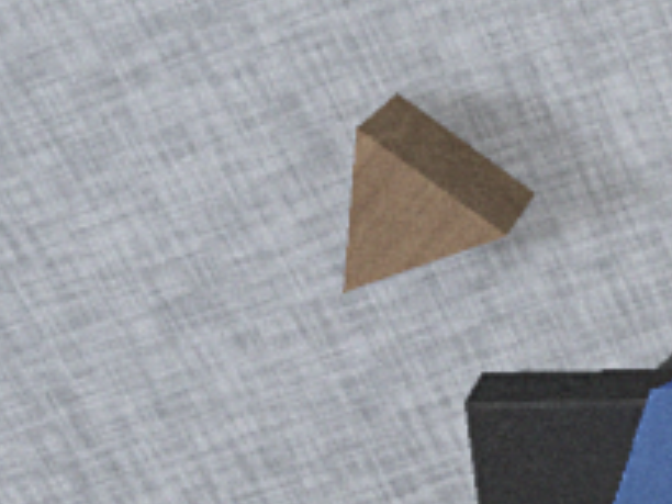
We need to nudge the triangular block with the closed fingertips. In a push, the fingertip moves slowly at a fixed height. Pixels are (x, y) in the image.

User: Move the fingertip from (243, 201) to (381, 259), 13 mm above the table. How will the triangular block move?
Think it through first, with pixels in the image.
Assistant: In the image, it goes mostly right.
The center of mass is at (421, 198). Projected to the push's height, it's at (415, 205).
The push's line passes below the center of mass.
Pushing right, below the center of mass, turns it counterclockwise.
Answer: It slides, and turns counterclockwise by about 40° (seen from above).
